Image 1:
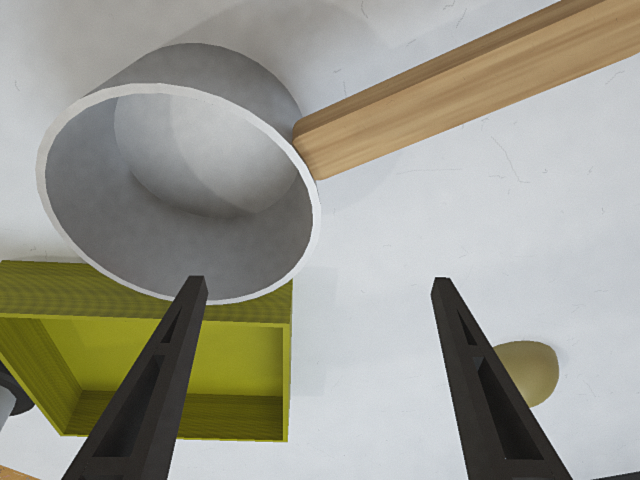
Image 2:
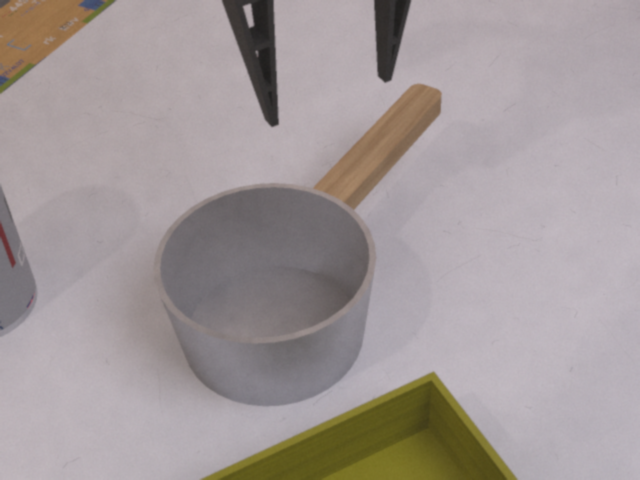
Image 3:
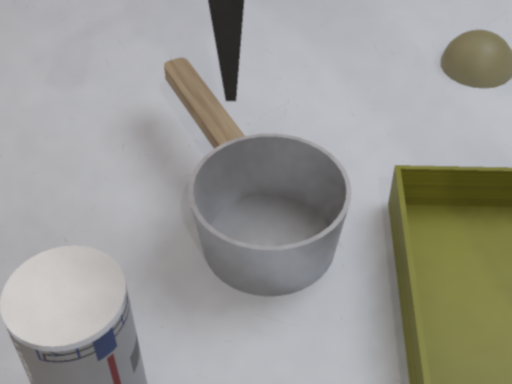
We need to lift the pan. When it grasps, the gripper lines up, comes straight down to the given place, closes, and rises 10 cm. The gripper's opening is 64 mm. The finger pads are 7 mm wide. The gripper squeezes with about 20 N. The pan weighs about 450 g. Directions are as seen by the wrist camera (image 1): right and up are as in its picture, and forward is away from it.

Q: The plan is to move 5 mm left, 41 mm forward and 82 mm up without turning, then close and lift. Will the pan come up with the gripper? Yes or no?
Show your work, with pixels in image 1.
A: Open fingertips: (222, 56) and (392, 57)
Their height above the table: 38 mm
Way in: a finger hits the pan at (199, 92).
Answer: No
